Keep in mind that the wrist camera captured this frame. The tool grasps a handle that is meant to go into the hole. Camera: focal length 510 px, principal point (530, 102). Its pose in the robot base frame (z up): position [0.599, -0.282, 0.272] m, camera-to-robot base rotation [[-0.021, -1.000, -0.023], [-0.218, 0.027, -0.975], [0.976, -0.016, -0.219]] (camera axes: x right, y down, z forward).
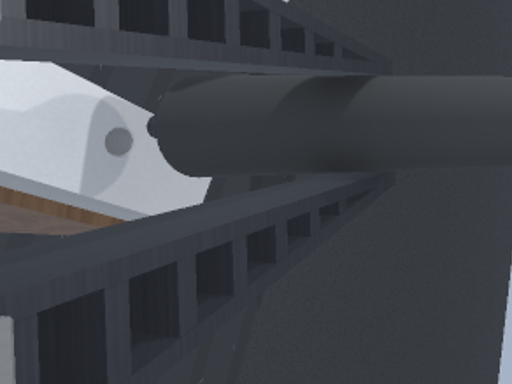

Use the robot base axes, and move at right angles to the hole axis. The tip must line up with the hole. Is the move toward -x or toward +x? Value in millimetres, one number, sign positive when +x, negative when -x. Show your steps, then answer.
Move toward the bottom of the picture ≈ 3.6 mm, along [-1.00, 0.08, 0.00]
Move further from the camera ≈ 0.2 mm, along [-0.08, -1.00, 0.00]
x: 3.6 × -1.0 + 0.2 × -0.08 = -3.6 mm
Final answer: -3.6
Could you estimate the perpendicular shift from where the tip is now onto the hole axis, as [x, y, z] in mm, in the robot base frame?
[-3.7, 0.1, 0.0]
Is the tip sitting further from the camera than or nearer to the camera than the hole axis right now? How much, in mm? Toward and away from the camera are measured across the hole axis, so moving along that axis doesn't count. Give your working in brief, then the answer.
Tip at (157, 126), hole at (120, 141)
Gap along the axis ≈ 11.1 mm
Pushed straight in, it lands at (120, 126)
Its miss has a component of 1.0 px nearer to the camera
Scale that way ≈ 4.1 px/mm
Offset = 1.0 / 4.1 = 0.2 mm
Final answer: nearer, 0.2 mm
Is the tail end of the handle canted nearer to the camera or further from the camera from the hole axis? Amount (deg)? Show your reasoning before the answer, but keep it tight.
If it were straight, the handle would be seen about 41° from end-on
It's seen about 41° from end-on
Its tail end leans 41 - 41 = 0°
Final answer: 0 deg
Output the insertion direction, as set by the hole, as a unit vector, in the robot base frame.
[0.00, 0.00, -1.00]
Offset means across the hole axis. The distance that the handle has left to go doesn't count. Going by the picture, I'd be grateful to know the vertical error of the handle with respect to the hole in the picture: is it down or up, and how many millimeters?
Up, 3.6 mm
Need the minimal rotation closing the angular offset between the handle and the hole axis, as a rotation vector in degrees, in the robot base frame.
[0, 0, 0]
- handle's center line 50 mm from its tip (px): (345, 123)
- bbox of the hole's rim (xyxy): [106, 127, 134, 155]
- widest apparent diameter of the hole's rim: 29 px
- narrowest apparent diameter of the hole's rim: 27 px
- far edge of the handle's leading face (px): (168, 126)
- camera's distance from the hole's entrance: 16.0 cm
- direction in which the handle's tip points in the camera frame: [-0.98, 0.02, 0.21]
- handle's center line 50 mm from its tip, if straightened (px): (344, 125)
